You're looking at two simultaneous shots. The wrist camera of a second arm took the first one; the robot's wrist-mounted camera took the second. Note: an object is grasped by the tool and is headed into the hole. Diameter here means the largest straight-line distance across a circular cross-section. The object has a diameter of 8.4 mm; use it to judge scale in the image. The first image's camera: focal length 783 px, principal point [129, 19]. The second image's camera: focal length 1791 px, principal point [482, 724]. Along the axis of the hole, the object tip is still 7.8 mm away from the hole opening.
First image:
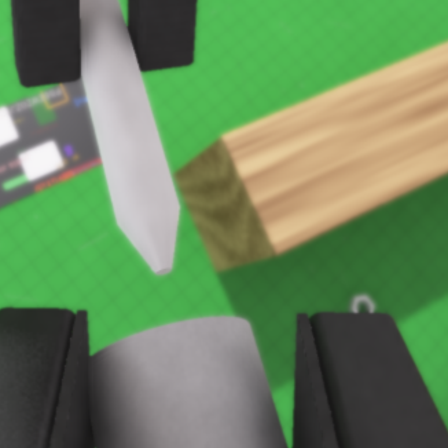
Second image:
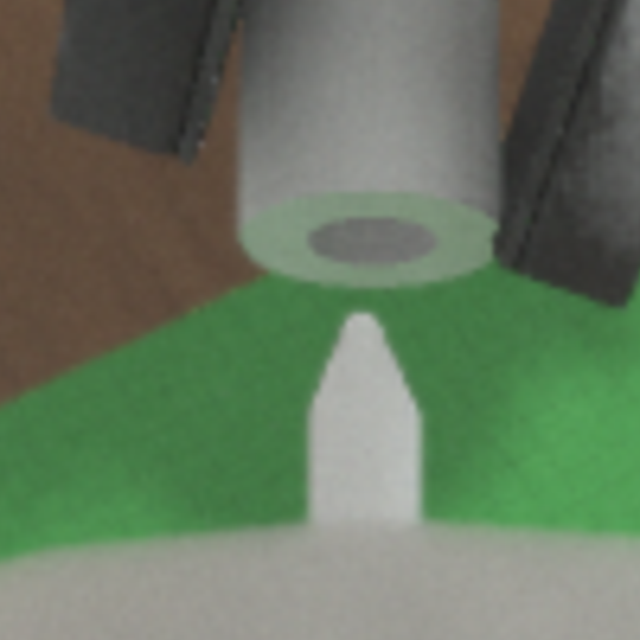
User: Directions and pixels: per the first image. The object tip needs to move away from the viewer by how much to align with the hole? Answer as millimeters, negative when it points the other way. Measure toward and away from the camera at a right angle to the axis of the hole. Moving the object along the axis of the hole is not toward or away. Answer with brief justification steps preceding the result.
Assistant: The first image: tip at [163, 271], hole at [166, 348]
The second image: tip at [361, 318], hole at [372, 242]
Let g be the gap along the axis, d the offset away from the first image's camera, and s the offset to the right in the first image
s ≈ 1.9 mm
In the first image it looks 8.5 mm out along the axis: 0.97 g - 0.23 d = 8.5
In the second image it looks 5.7 mm out along the axis: 0.93 g + 0.35 d - 0.08 s = 5.7
Solving: g = 7.8 mm, d = -4.0 mm
Final answer: 4.0
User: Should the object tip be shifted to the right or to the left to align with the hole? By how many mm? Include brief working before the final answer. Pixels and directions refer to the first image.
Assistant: Tip at [163, 271], hole at [166, 348]
Gap along the axis ≈ 7.8 mm
Pushed straight in, it lands at [180, 336]
Its miss has a component of 16.2 px to the right
Scale that way ≈ 8.4 px/mm
Offset = 16.2 / 8.4 = 1.9 mm
Final answer: 1.9 mm left
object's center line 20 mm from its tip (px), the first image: [126, 131]
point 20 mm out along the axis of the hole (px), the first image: [129, 198]
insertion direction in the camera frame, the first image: [0.22, 0.78, -0.59]
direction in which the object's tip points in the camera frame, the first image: [0.23, 0.78, -0.59]
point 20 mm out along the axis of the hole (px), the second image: [375, 486]
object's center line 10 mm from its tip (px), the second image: [364, 444]
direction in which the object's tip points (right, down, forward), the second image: [-0.03, -0.99, 0.10]
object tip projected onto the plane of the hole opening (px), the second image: [360, 221]
